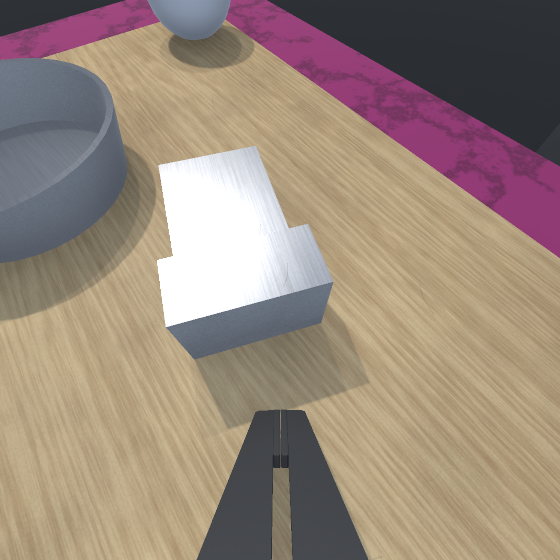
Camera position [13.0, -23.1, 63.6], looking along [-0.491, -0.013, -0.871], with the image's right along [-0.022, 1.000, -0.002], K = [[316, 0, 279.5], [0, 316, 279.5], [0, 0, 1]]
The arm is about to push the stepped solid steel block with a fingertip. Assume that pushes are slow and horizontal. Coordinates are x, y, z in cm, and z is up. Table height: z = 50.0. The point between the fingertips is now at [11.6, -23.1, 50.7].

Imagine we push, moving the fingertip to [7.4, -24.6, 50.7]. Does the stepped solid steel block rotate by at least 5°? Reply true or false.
false

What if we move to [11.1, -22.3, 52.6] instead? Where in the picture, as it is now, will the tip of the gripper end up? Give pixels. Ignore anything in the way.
[304, 395]

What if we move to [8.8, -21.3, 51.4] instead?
[327, 338]
